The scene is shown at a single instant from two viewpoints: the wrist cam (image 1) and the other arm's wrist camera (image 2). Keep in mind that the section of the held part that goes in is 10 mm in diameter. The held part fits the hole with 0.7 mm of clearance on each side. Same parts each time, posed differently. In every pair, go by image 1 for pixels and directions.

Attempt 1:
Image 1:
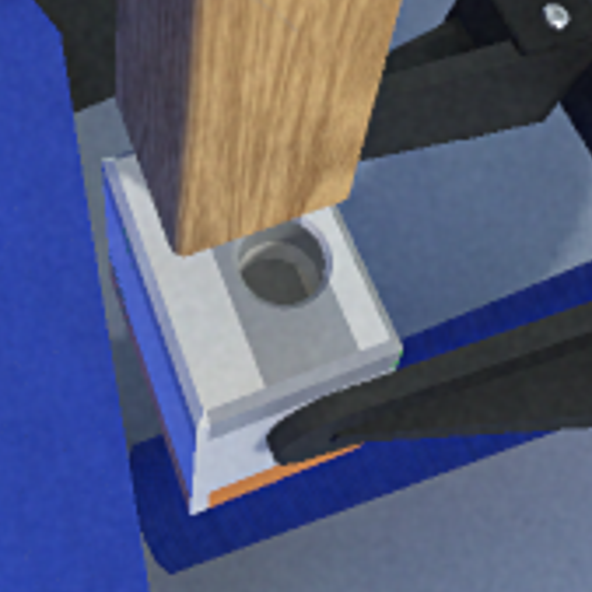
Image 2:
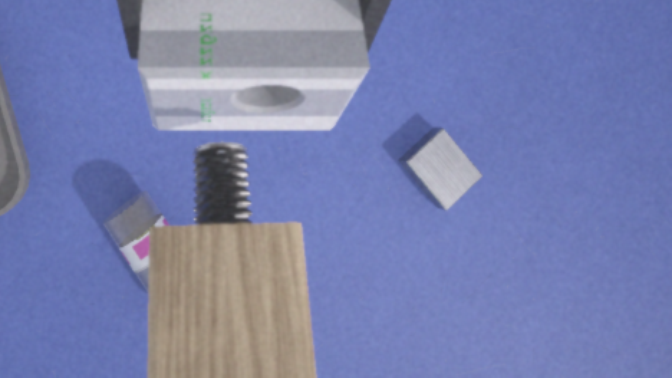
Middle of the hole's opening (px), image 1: [282, 258]

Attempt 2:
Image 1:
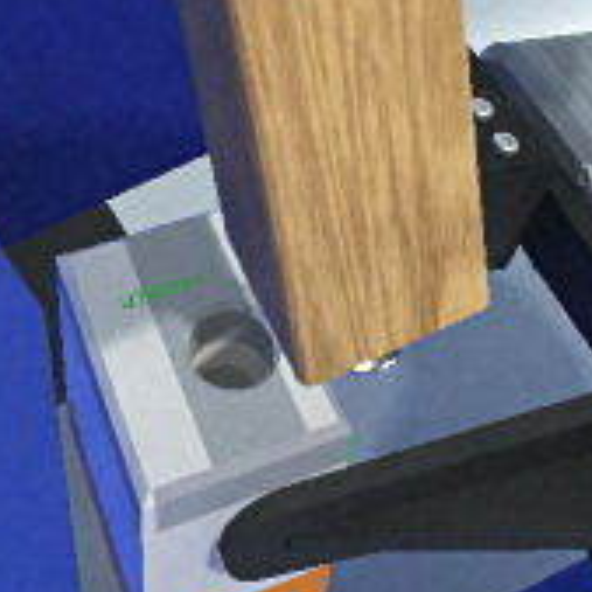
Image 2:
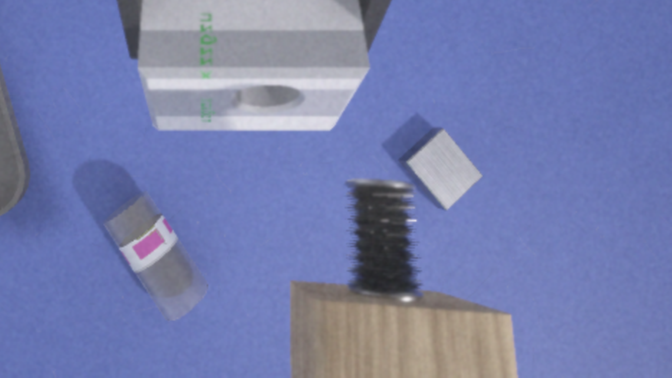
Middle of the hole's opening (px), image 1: [231, 345]

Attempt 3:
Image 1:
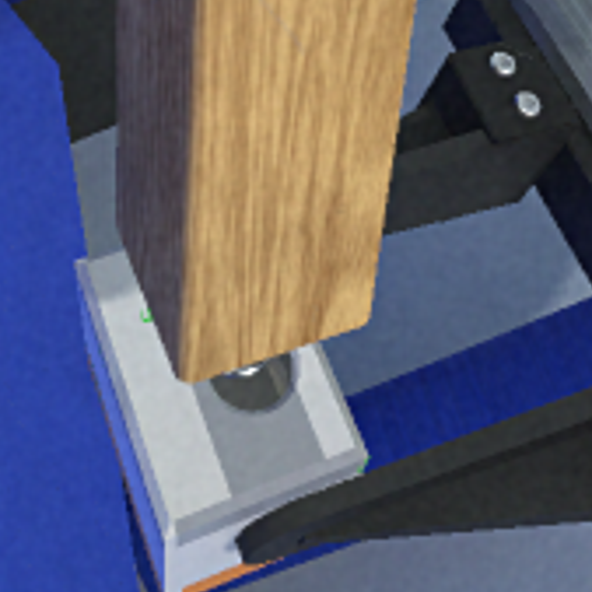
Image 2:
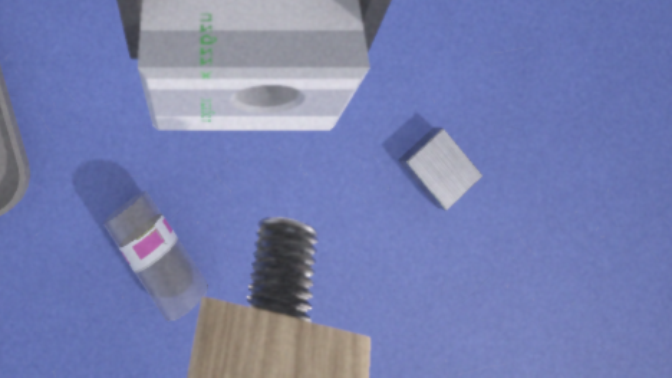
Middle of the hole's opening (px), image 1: [250, 363]

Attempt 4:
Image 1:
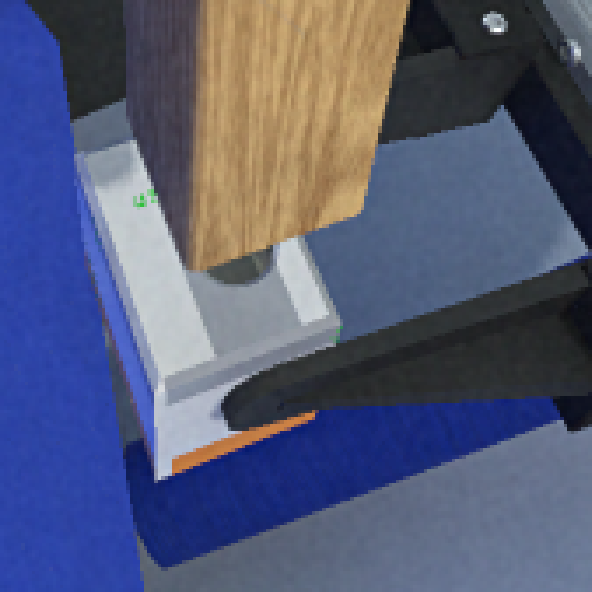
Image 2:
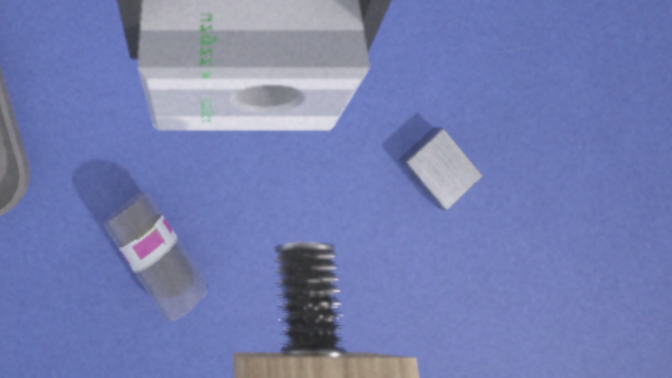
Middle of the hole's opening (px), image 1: [233, 243]

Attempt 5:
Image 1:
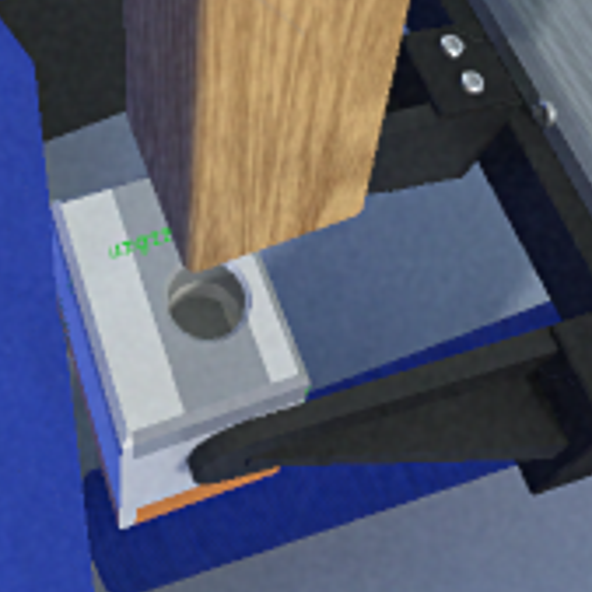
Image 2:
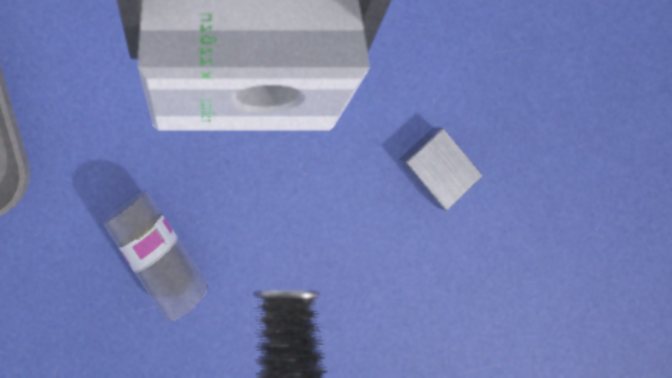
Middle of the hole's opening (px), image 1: [206, 297]
